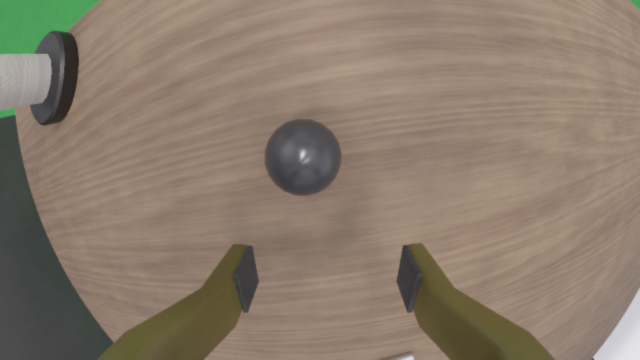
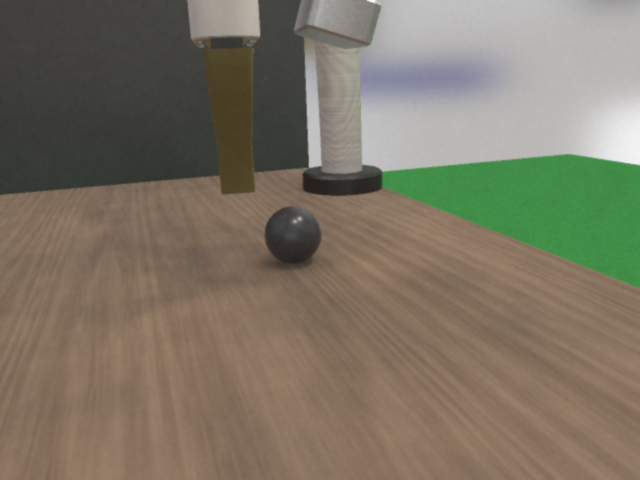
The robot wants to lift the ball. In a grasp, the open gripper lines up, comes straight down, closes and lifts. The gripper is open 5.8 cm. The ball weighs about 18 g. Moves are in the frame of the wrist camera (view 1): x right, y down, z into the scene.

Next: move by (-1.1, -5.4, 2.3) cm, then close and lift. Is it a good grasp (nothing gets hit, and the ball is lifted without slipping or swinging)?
Yes.

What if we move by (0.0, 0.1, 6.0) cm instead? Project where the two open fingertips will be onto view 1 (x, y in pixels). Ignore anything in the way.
(279, 234) and (370, 234)

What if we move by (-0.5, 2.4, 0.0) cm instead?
(249, 313) and (383, 315)

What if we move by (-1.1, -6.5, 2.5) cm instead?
(248, 118) and (363, 116)

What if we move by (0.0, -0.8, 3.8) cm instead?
(272, 227) and (378, 227)

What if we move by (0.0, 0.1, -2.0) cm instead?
(241, 285) and (416, 284)

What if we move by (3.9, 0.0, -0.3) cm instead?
(352, 267) and (479, 256)
